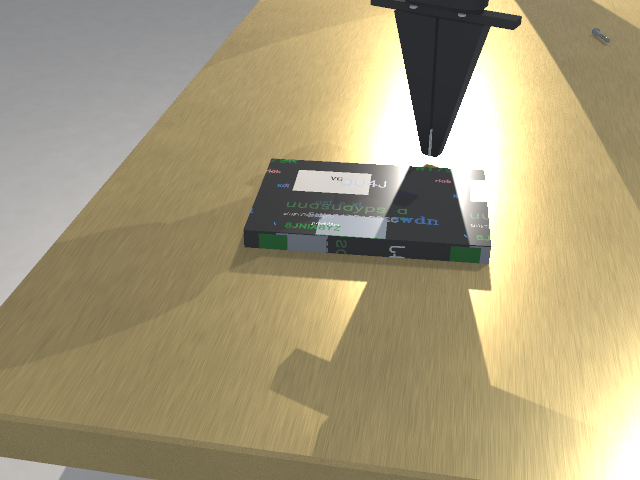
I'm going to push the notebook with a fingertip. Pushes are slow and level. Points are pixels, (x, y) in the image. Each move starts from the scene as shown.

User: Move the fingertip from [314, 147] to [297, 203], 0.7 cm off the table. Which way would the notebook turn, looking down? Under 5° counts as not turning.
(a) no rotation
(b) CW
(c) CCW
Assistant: c

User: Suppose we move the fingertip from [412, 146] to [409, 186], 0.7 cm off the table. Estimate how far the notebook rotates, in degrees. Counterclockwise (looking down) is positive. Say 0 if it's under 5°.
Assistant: -11

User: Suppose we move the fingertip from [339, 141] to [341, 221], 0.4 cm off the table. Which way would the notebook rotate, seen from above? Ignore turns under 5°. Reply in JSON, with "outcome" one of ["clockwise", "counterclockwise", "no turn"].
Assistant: {"outcome": "counterclockwise"}

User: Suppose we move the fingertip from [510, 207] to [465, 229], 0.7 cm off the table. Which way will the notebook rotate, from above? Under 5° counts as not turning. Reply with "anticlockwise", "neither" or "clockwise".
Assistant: clockwise

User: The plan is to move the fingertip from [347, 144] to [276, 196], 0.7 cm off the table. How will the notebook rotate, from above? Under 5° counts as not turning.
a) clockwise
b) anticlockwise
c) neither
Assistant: b

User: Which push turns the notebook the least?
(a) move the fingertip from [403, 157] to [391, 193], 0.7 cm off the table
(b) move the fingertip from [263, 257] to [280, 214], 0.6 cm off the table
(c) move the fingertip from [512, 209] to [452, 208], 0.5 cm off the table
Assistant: (c)
